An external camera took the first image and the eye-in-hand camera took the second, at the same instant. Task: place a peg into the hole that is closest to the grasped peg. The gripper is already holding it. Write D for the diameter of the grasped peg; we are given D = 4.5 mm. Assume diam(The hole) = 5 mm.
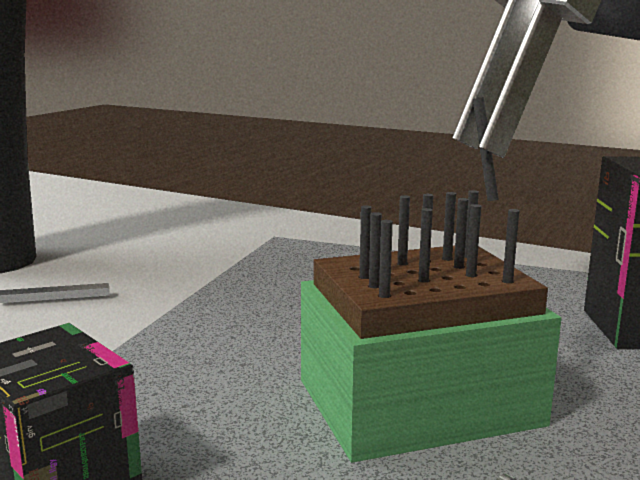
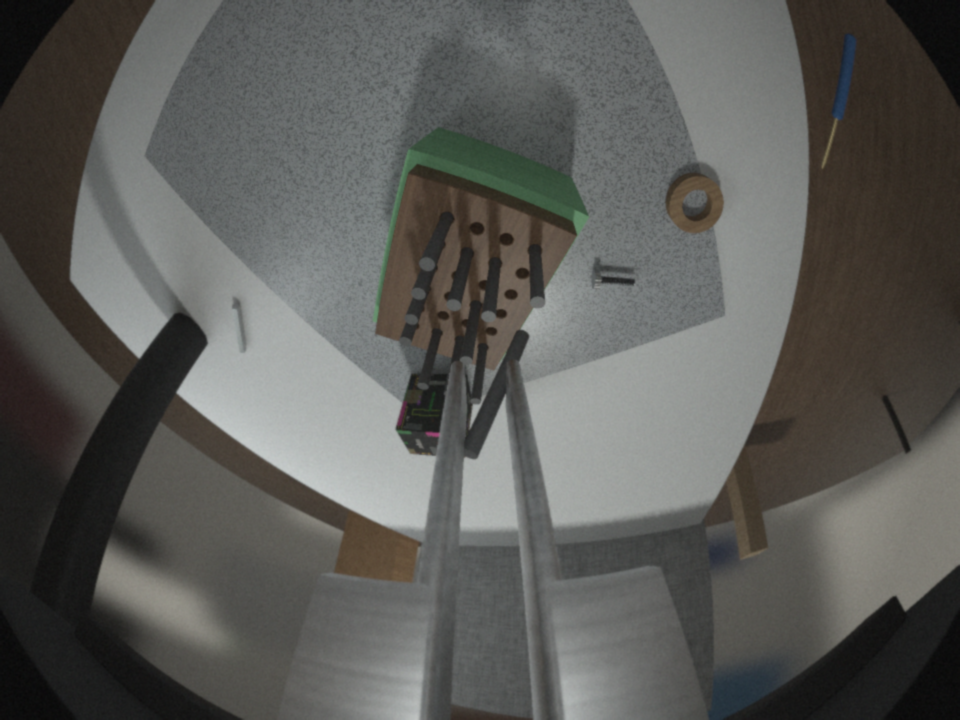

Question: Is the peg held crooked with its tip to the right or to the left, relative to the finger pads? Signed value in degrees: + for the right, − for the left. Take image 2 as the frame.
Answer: 22
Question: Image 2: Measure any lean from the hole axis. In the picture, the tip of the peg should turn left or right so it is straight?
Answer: left
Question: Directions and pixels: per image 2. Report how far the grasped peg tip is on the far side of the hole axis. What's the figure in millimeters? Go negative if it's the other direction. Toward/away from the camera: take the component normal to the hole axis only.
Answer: -2
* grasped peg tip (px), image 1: (493, 200)
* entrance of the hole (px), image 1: (484, 283)
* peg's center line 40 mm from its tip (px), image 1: (478, 103)
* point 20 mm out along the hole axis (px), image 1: (487, 239)
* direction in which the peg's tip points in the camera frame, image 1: [0.16, 0.98, 0.09]
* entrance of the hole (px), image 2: (522, 273)
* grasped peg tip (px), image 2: (522, 335)
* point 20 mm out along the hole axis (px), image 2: (522, 305)
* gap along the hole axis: 36 mm
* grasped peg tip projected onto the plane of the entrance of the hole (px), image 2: (522, 270)
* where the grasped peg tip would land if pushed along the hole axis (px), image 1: (486, 283)
